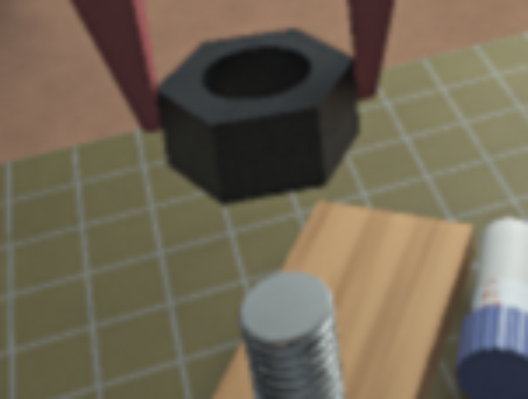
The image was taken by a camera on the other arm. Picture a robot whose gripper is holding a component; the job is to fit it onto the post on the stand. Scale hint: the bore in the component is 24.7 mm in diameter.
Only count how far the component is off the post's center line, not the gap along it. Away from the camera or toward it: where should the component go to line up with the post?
Toward it
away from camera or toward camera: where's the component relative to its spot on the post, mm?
away from camera, 2 mm
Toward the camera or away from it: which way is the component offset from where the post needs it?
Away
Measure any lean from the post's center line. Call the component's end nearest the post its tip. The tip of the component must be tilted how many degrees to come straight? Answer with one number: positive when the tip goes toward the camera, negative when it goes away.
-6°
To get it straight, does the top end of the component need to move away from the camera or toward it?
Toward
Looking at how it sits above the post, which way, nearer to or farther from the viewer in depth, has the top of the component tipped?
Away from the viewer
